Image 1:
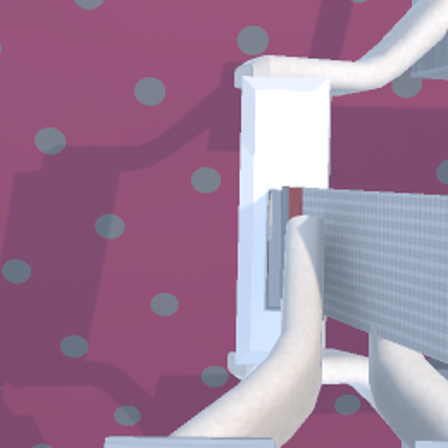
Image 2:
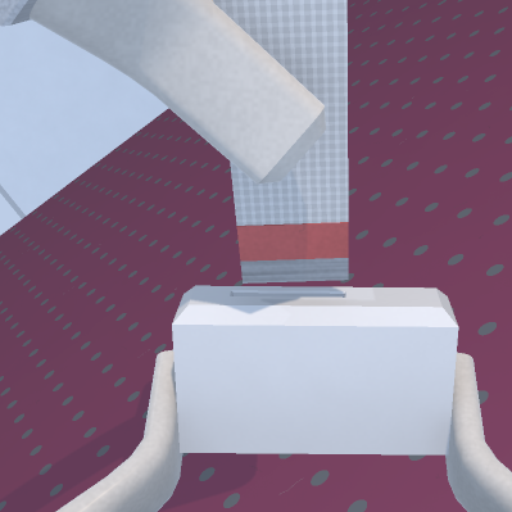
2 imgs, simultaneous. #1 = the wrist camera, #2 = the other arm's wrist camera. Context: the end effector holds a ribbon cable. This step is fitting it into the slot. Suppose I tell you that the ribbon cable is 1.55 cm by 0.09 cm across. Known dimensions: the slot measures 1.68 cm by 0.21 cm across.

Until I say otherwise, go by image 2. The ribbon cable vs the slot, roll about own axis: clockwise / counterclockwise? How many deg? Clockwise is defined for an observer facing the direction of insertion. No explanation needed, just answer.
counterclockwise, 1°

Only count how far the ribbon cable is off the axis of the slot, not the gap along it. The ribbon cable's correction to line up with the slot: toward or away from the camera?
Away

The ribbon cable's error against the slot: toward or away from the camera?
Toward

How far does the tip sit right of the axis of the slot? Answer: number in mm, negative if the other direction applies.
1.1

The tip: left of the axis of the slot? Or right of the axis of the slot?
right

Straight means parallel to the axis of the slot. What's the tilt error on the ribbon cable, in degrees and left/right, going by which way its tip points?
3° right

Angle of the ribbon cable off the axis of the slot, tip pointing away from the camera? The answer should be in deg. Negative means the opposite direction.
18
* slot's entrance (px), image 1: (274, 249)
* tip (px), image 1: (283, 242)
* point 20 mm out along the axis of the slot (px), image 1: (265, 253)
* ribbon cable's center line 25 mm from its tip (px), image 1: (338, 254)
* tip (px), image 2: (295, 279)
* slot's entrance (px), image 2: (288, 293)
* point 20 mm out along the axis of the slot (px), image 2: (287, 159)
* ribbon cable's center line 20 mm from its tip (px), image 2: (289, 159)
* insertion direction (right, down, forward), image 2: [-0.01, 0.91, 0.42]
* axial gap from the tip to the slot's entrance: 2.7 mm
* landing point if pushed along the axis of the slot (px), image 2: (295, 297)
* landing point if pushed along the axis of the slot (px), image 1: (284, 242)

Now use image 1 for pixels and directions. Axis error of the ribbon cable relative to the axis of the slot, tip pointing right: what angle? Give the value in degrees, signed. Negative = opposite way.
-18

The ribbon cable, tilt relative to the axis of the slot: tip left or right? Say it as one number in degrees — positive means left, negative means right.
18
